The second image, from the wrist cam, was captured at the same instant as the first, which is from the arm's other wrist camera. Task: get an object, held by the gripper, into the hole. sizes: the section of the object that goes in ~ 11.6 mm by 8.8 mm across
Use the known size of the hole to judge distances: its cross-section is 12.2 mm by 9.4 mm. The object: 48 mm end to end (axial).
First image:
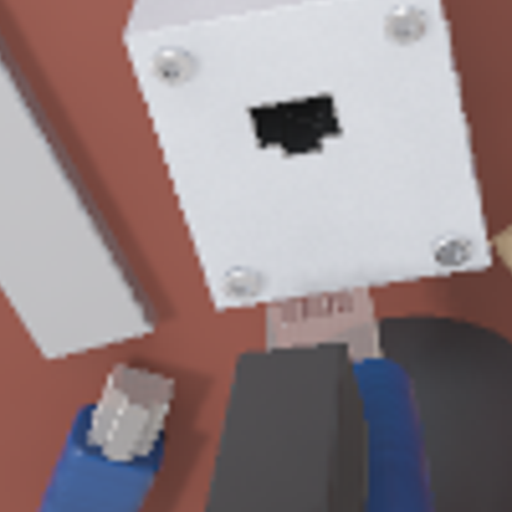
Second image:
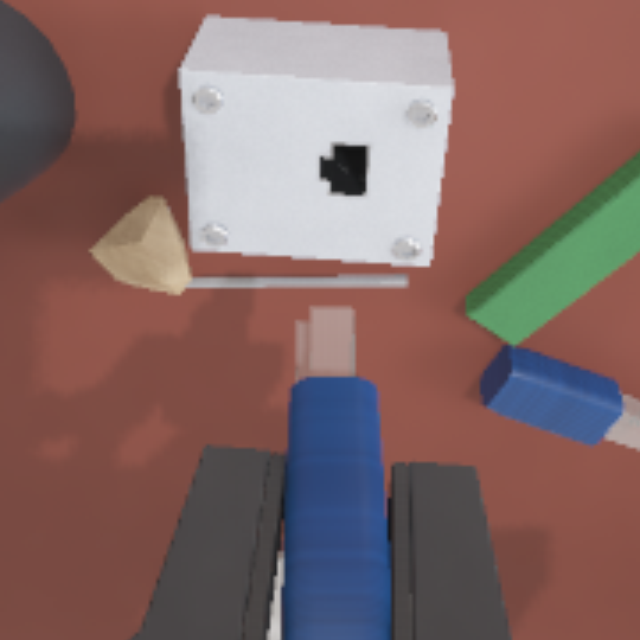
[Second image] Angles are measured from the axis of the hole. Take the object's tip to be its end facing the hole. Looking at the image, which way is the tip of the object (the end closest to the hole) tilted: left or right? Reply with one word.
left

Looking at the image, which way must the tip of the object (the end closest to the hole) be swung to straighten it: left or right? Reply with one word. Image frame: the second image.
right

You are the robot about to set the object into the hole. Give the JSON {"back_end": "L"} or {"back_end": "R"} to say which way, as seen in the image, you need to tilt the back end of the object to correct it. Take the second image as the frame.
{"back_end": "L"}

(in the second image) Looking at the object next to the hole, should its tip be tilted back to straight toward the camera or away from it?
Its tip should be tilted back away from the camera.

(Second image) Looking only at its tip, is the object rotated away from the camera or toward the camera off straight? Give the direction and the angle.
Toward the camera, 4°

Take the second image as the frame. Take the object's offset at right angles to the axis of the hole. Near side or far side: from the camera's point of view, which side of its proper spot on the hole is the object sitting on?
Far side
